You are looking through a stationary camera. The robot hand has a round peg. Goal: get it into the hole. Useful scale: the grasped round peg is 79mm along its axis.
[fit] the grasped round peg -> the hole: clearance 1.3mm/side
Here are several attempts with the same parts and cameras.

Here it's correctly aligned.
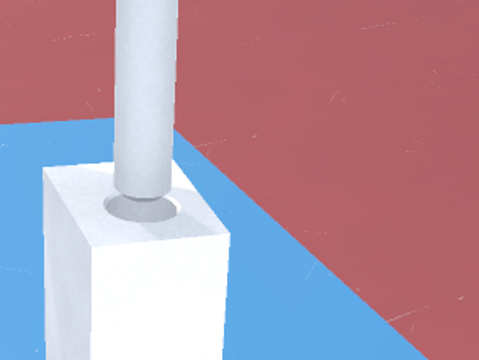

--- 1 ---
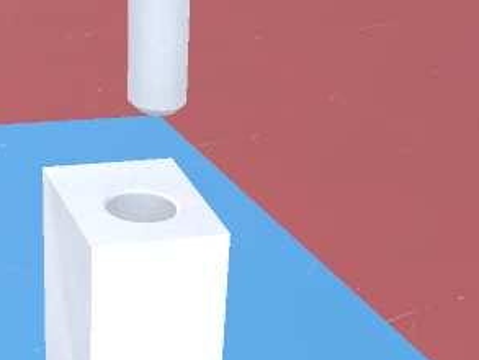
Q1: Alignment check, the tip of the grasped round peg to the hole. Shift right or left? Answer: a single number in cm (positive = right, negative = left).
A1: -0.22
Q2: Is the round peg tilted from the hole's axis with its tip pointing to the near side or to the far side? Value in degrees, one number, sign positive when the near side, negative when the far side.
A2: -1
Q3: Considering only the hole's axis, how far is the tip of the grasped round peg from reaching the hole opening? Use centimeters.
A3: 1.76 cm

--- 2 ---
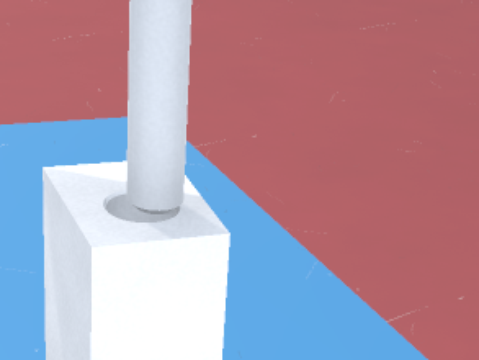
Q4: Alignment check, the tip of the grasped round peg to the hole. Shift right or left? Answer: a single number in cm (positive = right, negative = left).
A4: -0.23
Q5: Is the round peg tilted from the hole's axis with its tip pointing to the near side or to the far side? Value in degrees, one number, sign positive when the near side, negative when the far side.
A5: 0
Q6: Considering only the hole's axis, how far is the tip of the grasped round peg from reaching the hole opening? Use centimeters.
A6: 0.02 cm

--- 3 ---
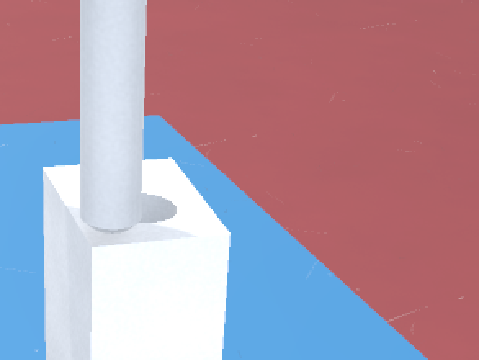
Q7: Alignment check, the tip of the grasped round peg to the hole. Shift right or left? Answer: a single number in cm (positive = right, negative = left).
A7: 0.54
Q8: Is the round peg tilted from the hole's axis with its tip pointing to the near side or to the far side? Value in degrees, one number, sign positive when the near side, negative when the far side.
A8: 0
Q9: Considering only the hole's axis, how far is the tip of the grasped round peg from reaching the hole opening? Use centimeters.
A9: 0.31 cm

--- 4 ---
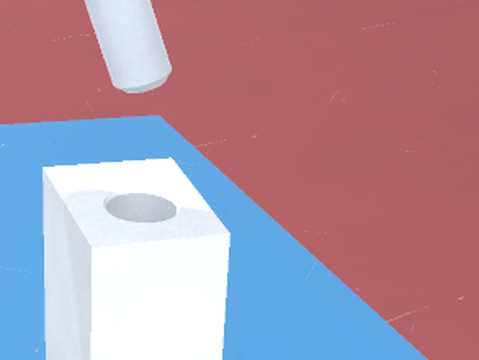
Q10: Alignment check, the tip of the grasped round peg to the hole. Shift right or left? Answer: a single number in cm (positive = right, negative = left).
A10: -0.01
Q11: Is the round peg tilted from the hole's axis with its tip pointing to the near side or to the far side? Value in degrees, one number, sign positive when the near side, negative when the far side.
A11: 5
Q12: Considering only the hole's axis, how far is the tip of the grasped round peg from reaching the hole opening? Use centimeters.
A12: 2.50 cm

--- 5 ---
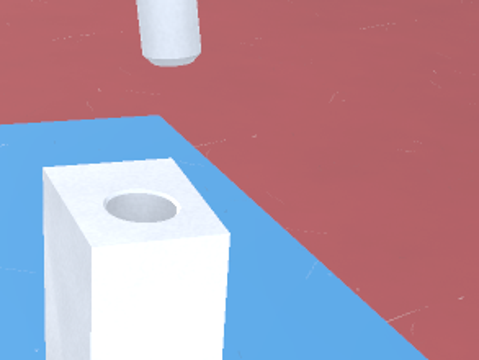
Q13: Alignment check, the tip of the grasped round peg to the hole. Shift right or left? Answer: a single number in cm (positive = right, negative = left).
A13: -0.47
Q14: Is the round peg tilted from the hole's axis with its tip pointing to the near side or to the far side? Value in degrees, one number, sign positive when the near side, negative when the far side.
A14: 8
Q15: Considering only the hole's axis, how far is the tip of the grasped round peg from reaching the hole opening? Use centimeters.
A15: 2.61 cm

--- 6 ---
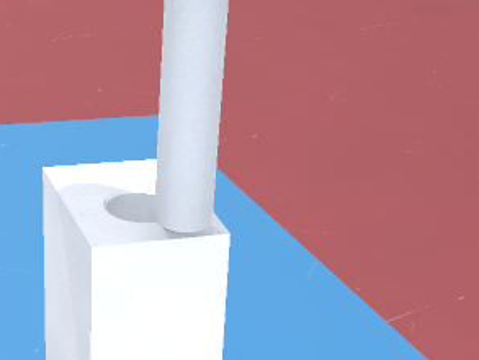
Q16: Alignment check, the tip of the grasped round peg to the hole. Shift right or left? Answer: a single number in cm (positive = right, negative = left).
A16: -0.74
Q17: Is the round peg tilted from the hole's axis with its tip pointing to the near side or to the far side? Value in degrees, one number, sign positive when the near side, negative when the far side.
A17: 0
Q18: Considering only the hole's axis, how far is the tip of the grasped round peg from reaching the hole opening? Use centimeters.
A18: 0.02 cm

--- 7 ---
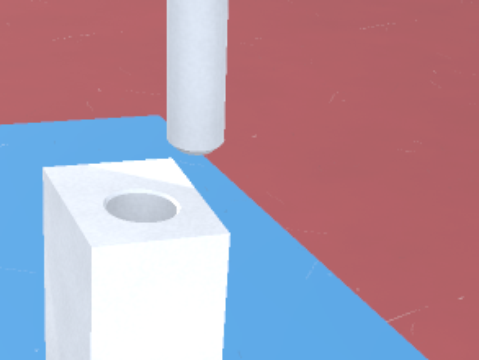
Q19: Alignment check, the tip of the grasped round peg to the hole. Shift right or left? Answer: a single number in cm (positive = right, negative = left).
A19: -0.92
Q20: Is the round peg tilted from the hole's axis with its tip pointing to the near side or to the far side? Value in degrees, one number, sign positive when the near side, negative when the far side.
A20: -4
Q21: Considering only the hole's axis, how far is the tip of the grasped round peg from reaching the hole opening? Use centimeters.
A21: 1.13 cm
